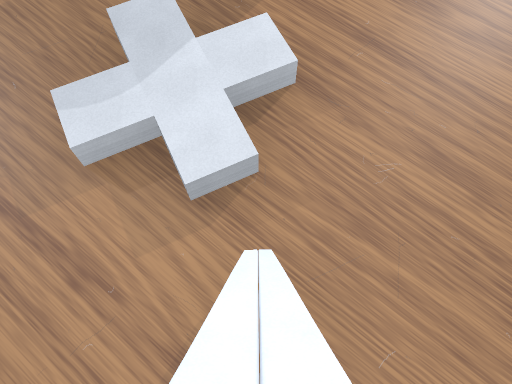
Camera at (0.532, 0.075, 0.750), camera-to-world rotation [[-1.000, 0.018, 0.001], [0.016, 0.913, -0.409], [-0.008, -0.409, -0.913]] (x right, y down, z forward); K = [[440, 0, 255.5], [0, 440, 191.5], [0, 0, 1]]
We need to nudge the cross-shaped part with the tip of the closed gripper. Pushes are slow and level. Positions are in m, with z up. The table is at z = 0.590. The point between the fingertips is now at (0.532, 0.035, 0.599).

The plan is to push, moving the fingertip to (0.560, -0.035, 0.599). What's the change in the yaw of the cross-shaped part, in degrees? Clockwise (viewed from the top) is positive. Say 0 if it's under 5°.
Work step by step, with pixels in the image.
The push goes from (258, 261) to (188, 99).
In the image, it goes mostly up.
The center of mass is at (178, 86).
The push's line passes through the center of mass.
Pushing up, through the center of mass, slides it with almost no turn.
Answer: 0
